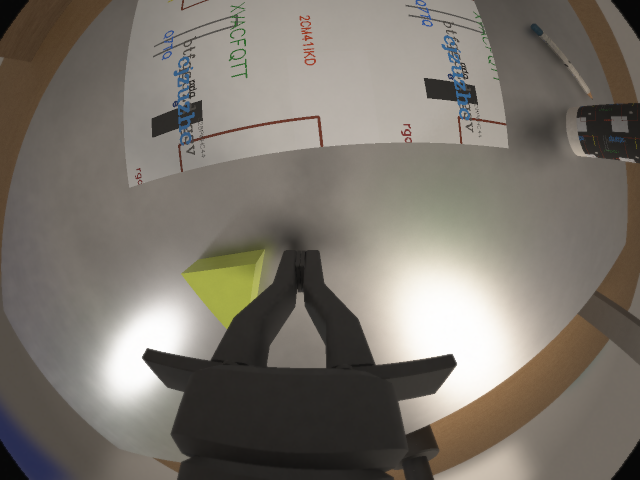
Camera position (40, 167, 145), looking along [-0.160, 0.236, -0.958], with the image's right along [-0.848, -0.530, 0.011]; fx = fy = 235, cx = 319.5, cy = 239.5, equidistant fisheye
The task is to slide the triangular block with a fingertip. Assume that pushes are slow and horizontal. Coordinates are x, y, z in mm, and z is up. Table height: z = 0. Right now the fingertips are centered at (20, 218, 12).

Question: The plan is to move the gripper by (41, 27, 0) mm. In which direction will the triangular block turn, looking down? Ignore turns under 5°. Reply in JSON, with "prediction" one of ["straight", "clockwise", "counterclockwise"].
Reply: {"prediction": "counterclockwise"}
